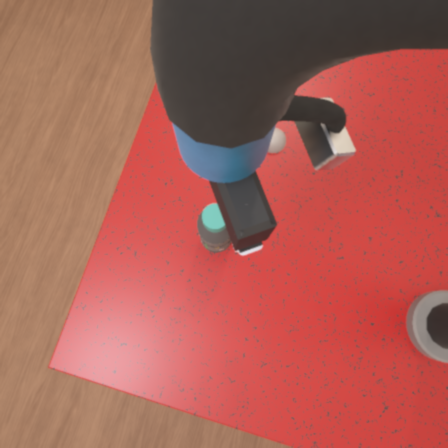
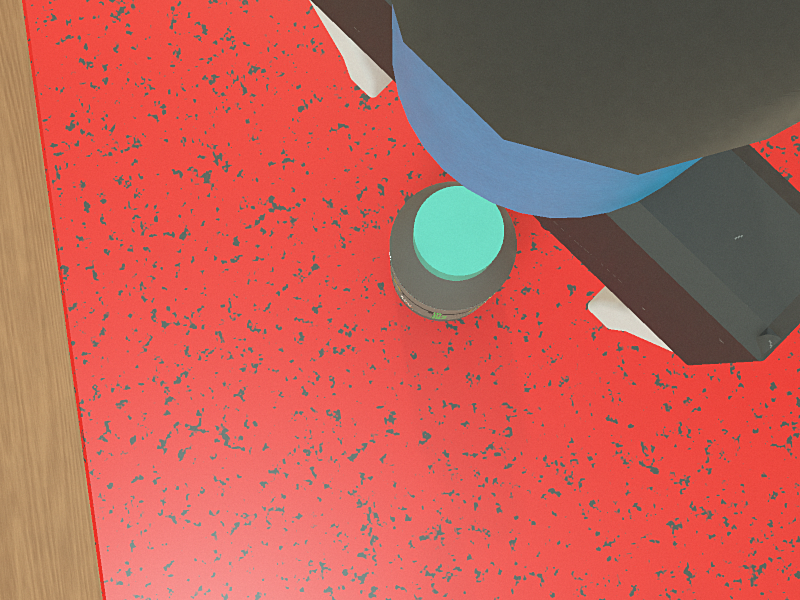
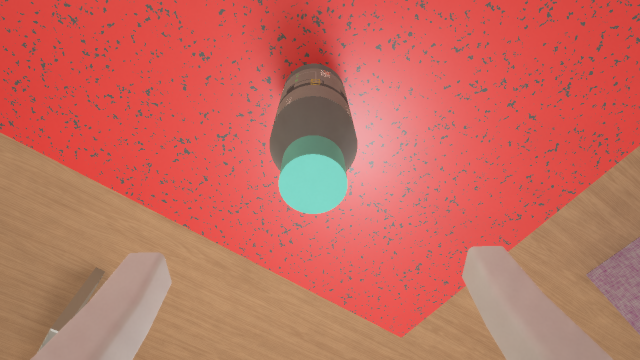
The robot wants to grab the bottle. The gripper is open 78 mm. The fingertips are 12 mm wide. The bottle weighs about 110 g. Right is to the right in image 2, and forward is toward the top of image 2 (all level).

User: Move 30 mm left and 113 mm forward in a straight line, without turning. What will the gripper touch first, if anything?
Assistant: Nothing
